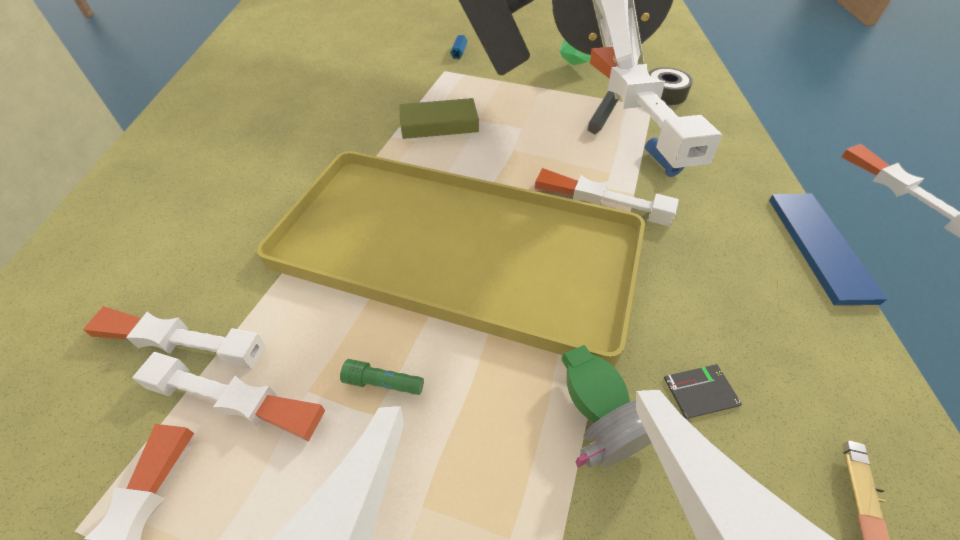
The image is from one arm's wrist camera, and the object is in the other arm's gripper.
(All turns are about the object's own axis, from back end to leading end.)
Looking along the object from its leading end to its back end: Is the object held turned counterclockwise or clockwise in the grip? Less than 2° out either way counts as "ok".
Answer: clockwise
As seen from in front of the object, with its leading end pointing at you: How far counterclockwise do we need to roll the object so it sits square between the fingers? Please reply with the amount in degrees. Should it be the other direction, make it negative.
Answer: 23.1
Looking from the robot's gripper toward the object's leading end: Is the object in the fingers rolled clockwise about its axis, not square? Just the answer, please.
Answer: no
